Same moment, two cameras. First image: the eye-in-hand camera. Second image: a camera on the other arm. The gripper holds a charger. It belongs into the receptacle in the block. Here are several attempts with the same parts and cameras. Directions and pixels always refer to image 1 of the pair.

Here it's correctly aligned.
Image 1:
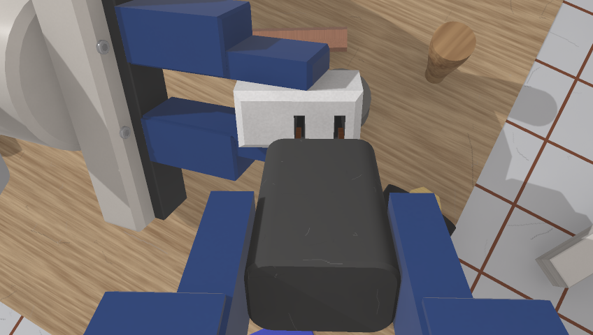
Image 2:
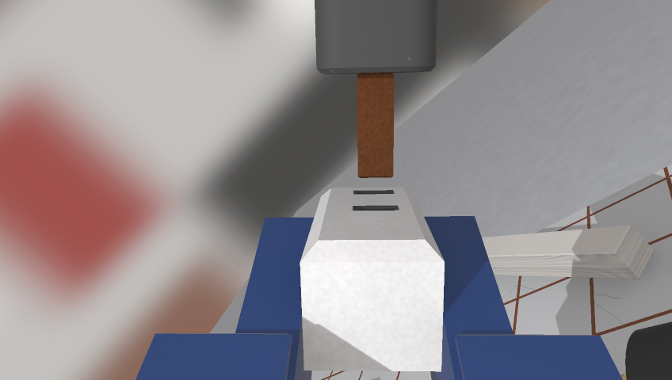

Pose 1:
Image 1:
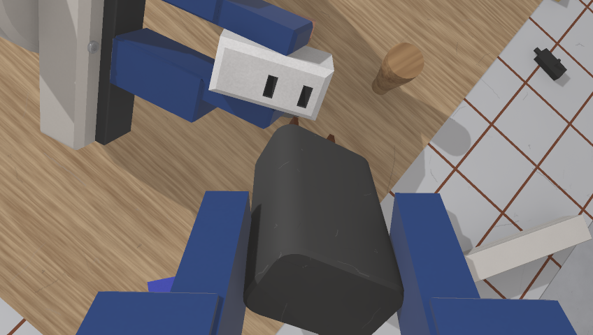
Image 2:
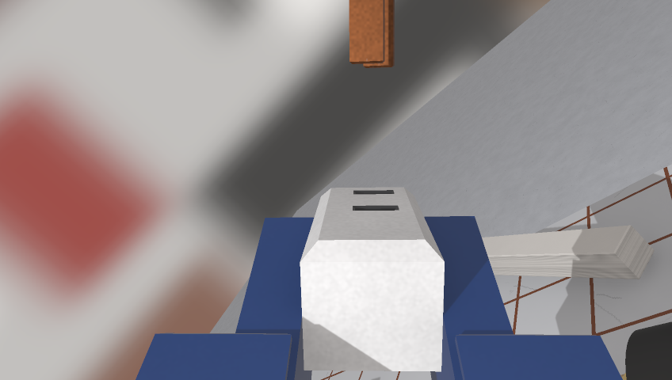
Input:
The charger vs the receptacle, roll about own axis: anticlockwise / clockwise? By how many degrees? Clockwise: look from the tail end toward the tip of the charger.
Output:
Clockwise, 12°
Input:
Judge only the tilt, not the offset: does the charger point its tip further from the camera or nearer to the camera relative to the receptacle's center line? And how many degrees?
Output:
Nearer, 1°
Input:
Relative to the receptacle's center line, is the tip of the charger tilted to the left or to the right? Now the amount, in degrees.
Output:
Left, 3°
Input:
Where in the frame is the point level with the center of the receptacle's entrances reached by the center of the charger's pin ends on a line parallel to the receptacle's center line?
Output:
[308, 98]
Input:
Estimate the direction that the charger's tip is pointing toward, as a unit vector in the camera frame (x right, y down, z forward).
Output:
[-0.03, -0.57, 0.82]

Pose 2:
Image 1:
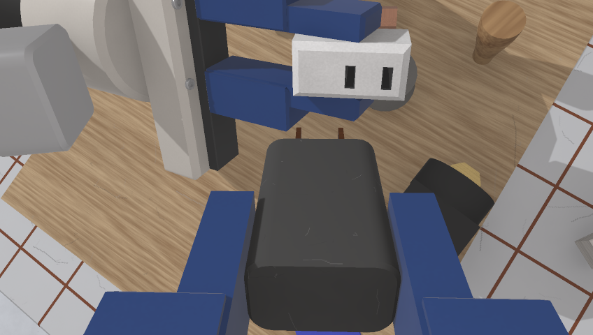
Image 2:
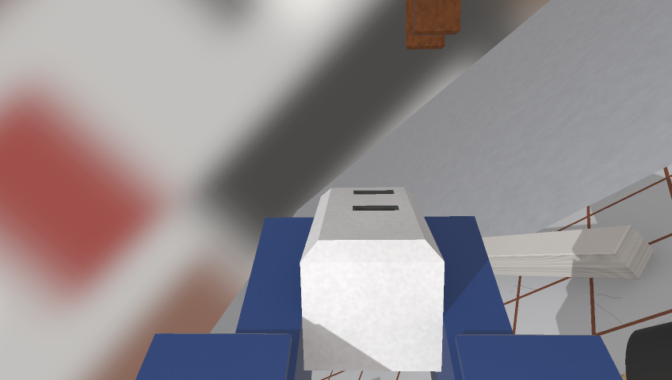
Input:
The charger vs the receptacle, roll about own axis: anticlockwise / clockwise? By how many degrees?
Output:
0°
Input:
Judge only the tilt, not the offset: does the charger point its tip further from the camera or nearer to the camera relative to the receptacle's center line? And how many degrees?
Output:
0°
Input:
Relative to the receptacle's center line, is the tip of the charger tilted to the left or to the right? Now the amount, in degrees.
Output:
Left, 6°
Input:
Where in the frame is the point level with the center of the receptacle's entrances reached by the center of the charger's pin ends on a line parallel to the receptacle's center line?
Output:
[327, 97]
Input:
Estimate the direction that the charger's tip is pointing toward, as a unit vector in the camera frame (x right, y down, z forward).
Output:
[0.04, -0.55, 0.84]

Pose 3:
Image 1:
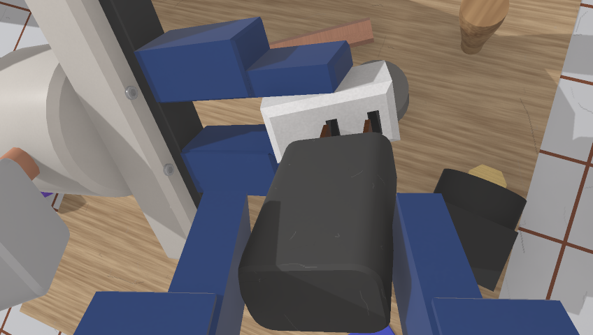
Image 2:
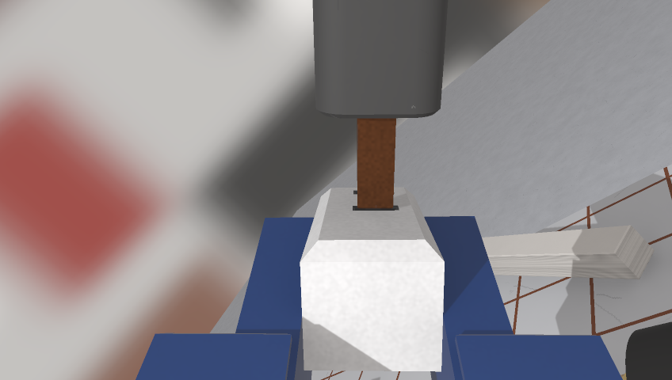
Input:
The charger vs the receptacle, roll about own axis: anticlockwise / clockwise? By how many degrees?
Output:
Anticlockwise, 1°
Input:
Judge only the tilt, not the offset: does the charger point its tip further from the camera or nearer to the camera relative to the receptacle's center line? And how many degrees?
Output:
Nearer, 1°
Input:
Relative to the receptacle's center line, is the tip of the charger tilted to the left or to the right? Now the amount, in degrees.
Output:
Right, 10°
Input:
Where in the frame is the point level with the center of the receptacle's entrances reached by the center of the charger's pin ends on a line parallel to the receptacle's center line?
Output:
[348, 127]
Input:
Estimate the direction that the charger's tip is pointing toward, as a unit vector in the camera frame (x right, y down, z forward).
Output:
[0.21, -0.58, 0.79]

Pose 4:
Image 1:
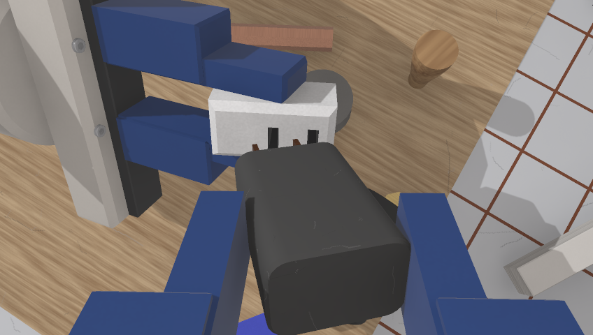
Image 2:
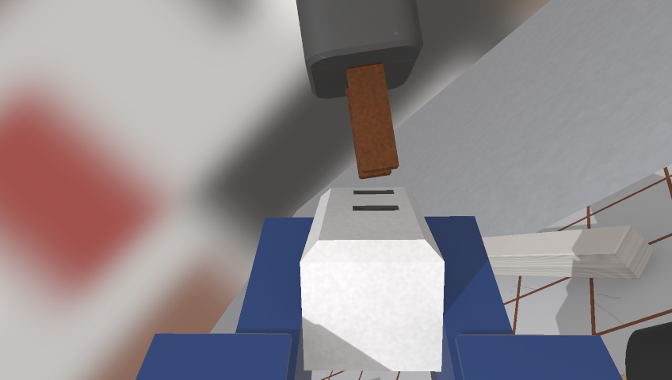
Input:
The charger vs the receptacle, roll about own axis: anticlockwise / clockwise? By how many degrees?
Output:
Anticlockwise, 3°
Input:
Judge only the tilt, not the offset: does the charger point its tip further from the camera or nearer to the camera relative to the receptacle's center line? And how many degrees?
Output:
Further, 10°
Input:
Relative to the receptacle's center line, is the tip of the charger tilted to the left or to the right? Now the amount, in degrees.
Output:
Left, 15°
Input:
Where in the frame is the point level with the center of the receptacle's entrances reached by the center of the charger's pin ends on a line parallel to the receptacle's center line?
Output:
[276, 140]
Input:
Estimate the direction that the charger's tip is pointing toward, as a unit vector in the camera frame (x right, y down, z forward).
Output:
[-0.23, -0.45, 0.86]

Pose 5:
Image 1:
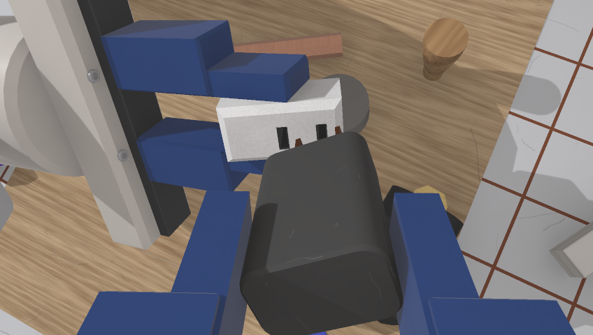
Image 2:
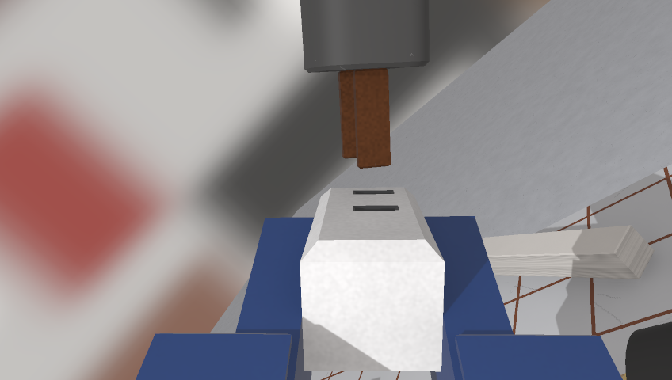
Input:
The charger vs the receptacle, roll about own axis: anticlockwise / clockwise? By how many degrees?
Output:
Anticlockwise, 15°
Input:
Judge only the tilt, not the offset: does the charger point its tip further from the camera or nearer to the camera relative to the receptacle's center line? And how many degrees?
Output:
Further, 2°
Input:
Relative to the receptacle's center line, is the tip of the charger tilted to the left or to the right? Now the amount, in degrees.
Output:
0°
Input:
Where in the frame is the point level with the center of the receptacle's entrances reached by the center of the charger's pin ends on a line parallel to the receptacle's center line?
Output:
[320, 130]
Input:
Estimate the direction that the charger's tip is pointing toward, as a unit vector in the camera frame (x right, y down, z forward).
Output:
[0.05, -0.52, 0.86]
